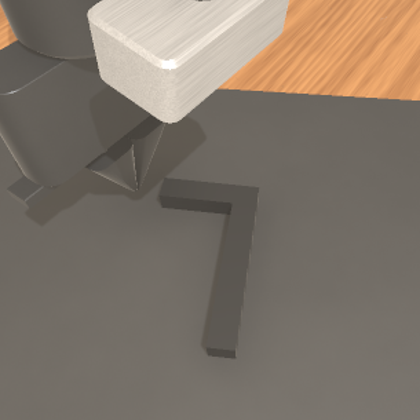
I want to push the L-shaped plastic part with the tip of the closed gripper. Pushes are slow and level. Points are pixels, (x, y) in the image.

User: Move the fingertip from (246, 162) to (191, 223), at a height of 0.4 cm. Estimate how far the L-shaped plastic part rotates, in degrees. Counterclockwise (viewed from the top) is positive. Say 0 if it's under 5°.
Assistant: 21
